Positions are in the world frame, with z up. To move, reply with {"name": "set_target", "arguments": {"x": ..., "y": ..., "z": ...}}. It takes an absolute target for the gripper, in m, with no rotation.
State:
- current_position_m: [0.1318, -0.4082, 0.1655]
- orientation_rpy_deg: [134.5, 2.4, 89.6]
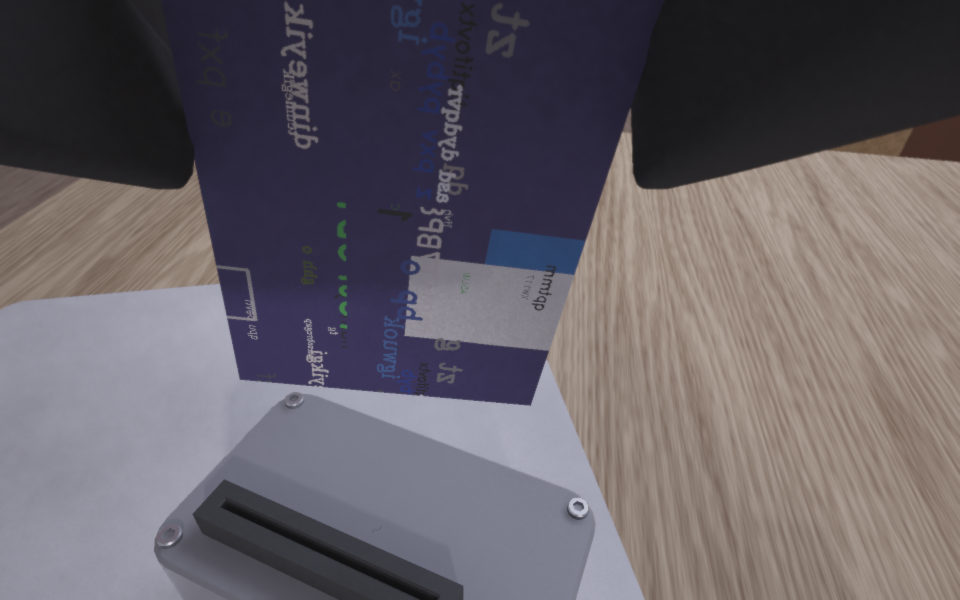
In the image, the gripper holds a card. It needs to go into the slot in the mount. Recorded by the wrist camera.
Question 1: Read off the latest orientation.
[134.5, 2.4, 89.6]
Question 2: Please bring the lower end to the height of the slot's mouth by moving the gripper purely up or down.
{"name": "set_target", "arguments": {"x": 0.1318, "y": -0.4082, "z": 0.1252}}
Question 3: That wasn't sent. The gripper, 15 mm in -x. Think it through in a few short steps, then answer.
Now at [0.1318, -0.4082, 0.1655]
Move by [-0.0150, 0.0000, 0.0000]
x: 0.1318 - 0.0150 = 0.1168
y: -0.4082 + 0.0000 = -0.4082
z: 0.1655 + 0.0000 = 0.1655
Answer: {"name": "set_target", "arguments": {"x": 0.1168, "y": -0.4082, "z": 0.1655}}
